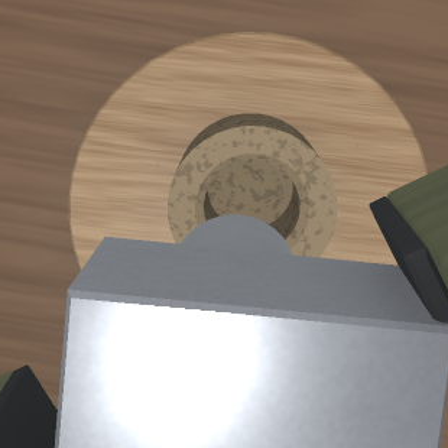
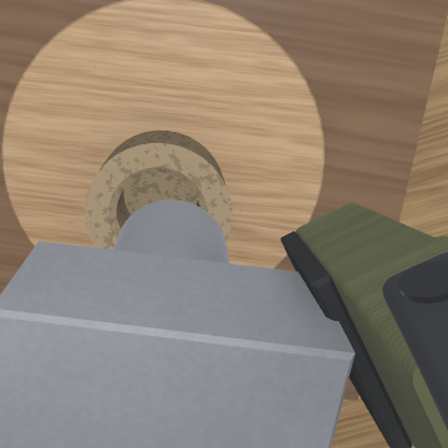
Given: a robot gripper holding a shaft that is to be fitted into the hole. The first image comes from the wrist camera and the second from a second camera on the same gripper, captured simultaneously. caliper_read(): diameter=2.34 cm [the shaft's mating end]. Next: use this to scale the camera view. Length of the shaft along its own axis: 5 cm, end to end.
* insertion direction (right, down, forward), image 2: [0.04, -0.22, 0.98]
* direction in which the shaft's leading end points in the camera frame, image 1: [-0.01, -0.08, 1.00]
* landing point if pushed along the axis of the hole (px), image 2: [173, 205]
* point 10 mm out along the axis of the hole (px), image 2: [156, 229]
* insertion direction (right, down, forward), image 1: [0.01, -0.13, 0.99]
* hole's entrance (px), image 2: [157, 215]
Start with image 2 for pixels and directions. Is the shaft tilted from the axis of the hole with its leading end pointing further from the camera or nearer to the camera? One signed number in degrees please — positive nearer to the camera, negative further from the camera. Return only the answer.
+3
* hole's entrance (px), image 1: [252, 209]
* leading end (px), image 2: [171, 251]
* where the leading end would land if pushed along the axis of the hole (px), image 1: [234, 221]
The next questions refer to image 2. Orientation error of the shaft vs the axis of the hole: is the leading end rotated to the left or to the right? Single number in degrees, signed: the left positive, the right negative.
-1
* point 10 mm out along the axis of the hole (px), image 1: [253, 224]
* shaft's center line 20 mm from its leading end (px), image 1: [236, 330]
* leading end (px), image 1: [234, 276]
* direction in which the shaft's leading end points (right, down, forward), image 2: [0.06, -0.27, 0.96]
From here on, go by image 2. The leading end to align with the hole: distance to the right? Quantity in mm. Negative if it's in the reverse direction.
-4
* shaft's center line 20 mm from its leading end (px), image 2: [166, 307]
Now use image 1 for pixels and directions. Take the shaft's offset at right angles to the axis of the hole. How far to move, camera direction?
3 mm toward the camera.
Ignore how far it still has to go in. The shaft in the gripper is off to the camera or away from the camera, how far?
Away from the camera, 3 mm.
